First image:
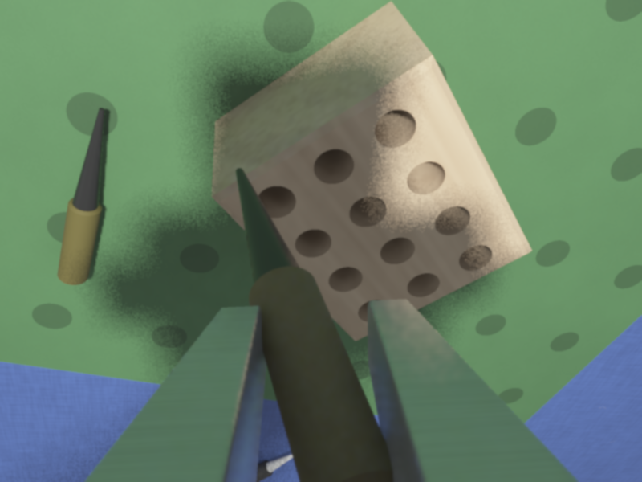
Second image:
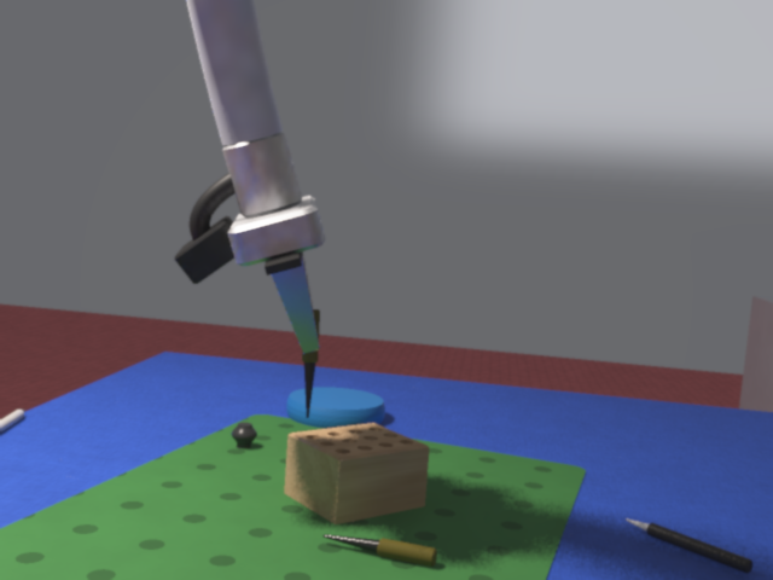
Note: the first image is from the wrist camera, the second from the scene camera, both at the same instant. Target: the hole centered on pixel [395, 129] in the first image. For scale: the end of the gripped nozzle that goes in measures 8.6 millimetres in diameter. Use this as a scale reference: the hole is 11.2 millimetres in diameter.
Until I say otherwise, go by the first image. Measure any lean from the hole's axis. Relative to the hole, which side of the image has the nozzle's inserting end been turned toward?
Left

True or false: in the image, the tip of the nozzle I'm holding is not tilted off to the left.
False

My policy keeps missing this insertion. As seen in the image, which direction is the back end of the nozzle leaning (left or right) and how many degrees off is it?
Right, 10 degrees

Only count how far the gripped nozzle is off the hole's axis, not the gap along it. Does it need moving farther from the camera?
Yes.

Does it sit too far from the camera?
No.

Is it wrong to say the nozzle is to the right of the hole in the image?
Yes
